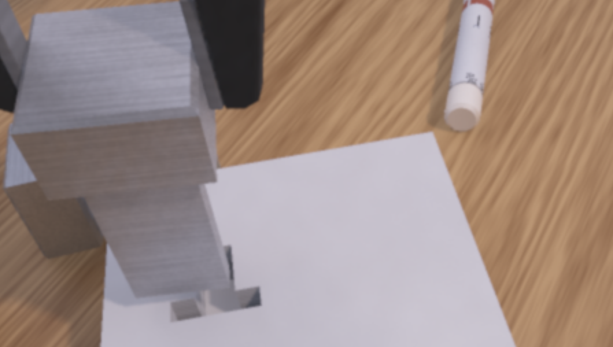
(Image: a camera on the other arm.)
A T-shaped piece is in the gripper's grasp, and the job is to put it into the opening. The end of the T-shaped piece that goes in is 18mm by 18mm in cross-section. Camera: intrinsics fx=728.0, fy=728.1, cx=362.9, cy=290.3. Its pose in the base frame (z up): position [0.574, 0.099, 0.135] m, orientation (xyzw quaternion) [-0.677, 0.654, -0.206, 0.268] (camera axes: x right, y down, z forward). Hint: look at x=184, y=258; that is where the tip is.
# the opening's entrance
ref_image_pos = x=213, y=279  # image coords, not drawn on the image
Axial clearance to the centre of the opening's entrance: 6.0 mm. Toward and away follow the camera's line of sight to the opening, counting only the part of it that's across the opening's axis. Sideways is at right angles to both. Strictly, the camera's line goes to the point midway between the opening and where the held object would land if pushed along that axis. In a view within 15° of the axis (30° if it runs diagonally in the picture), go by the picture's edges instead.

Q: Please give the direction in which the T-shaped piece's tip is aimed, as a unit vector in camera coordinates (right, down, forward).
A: [0.01, 0.54, 0.84]

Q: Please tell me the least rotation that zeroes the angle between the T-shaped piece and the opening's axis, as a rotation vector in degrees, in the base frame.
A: [-4, 6, 0]

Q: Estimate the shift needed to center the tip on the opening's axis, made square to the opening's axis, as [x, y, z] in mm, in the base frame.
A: [-0.5, -4.7, 0.0]

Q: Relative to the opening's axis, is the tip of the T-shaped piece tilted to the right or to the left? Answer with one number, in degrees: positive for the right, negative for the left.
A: -1

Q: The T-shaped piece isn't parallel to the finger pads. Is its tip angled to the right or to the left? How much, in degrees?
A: 4° left

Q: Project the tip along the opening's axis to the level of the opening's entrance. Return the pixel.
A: x=192, y=277

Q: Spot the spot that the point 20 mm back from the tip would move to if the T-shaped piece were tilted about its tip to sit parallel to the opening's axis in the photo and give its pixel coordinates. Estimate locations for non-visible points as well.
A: x=155, y=183

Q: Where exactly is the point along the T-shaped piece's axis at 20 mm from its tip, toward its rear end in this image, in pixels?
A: x=159, y=192

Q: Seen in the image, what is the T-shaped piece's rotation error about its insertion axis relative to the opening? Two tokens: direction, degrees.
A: clockwise 3

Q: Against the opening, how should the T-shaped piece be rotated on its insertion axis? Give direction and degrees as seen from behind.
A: Anticlockwise 3°

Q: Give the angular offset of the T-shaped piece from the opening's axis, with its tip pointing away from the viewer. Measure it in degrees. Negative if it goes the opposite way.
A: +7

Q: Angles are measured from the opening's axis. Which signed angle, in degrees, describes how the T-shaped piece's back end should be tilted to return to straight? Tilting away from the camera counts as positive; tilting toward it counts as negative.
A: +7°

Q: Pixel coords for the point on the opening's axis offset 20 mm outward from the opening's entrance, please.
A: x=188, y=209

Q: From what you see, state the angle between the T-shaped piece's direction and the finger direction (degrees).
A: 7

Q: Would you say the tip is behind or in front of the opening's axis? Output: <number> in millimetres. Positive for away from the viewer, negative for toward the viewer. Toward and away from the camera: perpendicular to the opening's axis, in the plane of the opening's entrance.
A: +3

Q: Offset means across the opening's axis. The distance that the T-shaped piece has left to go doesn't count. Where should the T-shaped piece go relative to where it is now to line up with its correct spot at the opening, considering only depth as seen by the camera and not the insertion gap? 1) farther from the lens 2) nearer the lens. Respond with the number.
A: 2
